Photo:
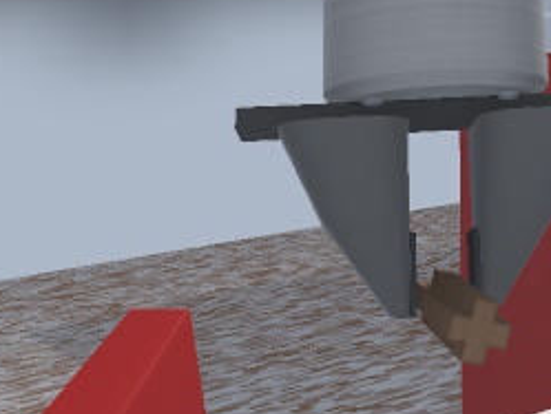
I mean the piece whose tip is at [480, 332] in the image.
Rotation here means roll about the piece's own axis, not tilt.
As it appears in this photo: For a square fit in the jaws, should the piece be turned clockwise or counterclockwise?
counterclockwise
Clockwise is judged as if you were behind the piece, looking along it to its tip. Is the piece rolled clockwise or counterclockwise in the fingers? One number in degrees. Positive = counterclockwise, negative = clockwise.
16
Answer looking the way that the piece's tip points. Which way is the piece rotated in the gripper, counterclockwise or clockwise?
counterclockwise
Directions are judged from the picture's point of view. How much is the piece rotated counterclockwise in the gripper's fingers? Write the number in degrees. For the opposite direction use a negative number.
-16
